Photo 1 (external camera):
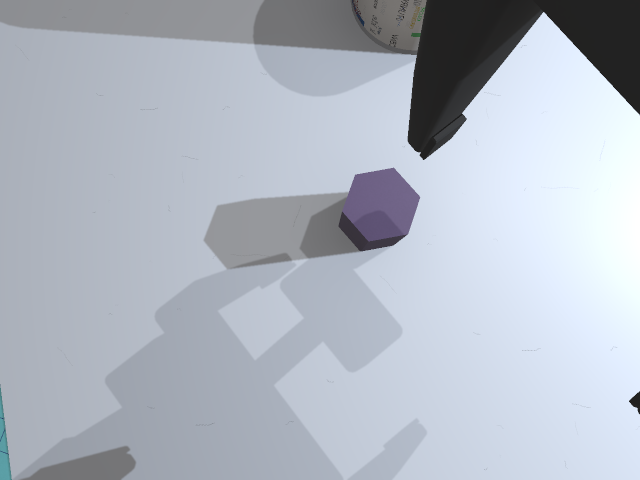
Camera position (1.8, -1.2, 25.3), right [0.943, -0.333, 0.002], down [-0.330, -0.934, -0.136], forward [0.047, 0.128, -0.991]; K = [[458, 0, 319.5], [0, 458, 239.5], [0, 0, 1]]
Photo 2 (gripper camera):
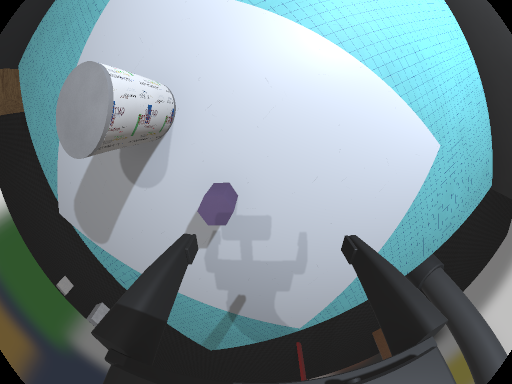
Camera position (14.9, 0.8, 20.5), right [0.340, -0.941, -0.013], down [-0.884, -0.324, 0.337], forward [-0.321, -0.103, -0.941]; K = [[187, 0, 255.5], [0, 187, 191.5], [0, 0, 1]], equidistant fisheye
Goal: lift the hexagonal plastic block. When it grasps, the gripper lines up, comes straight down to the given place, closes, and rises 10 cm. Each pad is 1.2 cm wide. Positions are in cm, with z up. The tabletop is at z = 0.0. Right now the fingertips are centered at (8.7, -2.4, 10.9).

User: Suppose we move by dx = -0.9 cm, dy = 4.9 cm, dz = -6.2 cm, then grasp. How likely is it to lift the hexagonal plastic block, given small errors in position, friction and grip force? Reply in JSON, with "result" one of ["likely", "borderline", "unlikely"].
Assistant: {"result": "unlikely"}

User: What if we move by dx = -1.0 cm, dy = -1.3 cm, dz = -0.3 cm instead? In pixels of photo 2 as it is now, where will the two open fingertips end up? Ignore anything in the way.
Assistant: (213, 255) and (346, 254)

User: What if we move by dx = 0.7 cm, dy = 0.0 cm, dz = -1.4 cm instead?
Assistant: (205, 222) and (340, 223)

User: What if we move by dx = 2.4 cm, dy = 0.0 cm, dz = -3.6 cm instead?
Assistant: (217, 190) and (339, 193)

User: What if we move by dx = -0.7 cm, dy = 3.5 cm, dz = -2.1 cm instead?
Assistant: (162, 217) and (288, 222)

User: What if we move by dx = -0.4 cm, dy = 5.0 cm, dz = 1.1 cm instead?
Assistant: (124, 227) and (274, 238)

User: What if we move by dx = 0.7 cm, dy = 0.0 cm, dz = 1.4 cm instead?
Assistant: (193, 245) and (356, 245)

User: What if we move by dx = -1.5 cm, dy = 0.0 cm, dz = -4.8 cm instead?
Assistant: (209, 223) and (314, 225)

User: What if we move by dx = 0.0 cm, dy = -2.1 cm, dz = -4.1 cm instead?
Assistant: (234, 222) and (343, 222)
